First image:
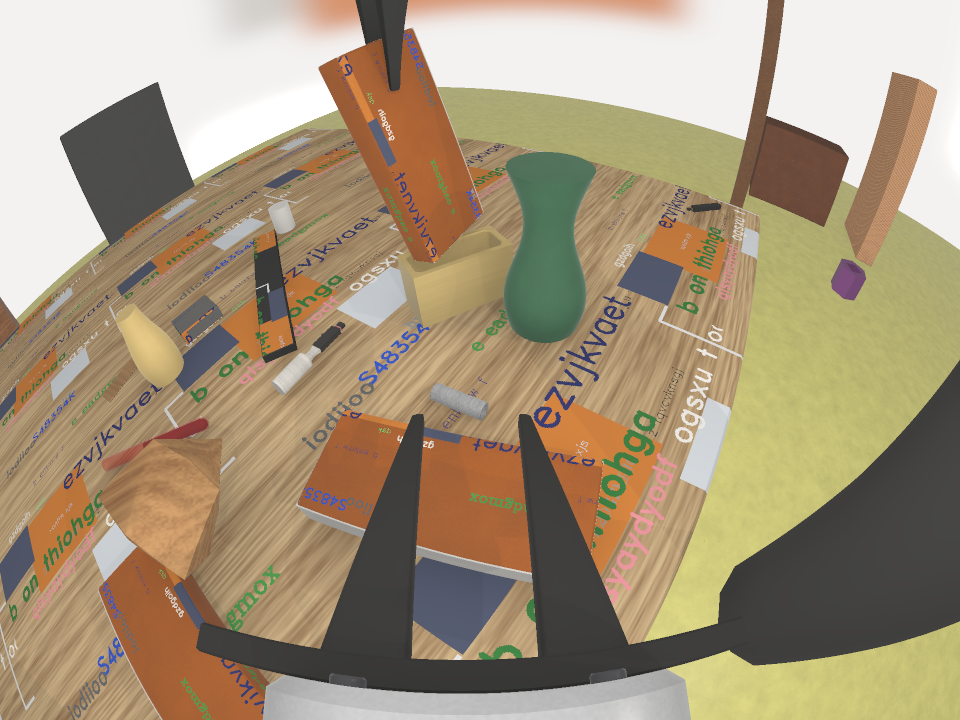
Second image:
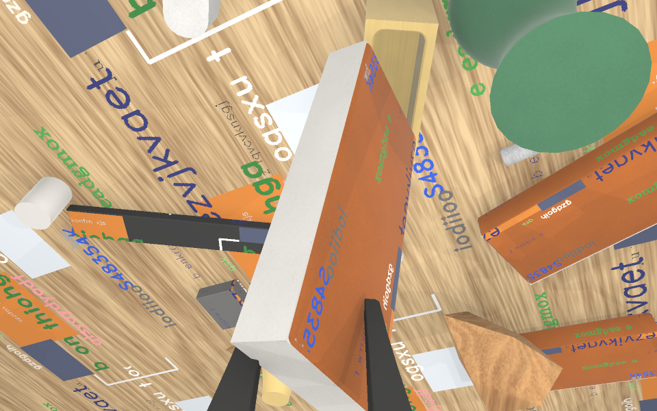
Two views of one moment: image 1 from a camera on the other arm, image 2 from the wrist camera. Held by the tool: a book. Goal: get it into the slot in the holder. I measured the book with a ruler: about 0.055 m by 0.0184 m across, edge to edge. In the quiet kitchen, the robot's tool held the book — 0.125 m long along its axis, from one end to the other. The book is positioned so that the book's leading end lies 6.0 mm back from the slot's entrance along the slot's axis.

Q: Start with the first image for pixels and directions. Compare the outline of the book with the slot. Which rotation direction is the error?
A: Counterclockwise
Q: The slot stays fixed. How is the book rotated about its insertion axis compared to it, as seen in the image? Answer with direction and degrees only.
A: counterclockwise 29 degrees
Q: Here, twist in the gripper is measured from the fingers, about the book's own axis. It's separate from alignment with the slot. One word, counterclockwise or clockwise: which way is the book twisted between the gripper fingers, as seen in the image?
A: counterclockwise
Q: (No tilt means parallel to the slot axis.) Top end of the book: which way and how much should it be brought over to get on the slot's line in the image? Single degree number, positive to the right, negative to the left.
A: 14°
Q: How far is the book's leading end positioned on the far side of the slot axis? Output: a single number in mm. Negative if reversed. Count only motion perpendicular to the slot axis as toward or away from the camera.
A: +7.3
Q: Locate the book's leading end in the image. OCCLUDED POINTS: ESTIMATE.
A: (449, 235)
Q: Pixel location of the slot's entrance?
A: (454, 249)
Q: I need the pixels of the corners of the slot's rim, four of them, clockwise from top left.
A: (405, 256), (487, 229), (503, 243), (417, 273)
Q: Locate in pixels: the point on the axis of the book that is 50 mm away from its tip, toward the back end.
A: (419, 164)
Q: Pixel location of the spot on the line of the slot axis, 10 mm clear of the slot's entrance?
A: (452, 235)
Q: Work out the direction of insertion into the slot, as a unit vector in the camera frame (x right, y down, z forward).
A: [0.06, 0.67, 0.74]
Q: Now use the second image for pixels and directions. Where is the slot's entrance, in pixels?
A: (392, 97)
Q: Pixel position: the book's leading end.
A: (375, 100)
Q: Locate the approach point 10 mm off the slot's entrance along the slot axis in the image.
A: (392, 107)
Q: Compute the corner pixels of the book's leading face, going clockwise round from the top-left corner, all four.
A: (329, 54), (366, 41), (415, 140), (382, 148)
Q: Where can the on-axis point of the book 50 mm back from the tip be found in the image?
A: (356, 185)
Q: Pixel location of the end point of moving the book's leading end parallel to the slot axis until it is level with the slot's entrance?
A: (375, 93)
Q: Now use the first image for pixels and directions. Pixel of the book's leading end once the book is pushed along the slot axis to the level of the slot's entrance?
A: (450, 243)
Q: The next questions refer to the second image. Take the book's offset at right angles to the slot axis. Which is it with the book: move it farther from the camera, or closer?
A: Move it farther from the camera, 1.9 mm.
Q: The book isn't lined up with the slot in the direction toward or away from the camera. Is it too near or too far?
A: Too near
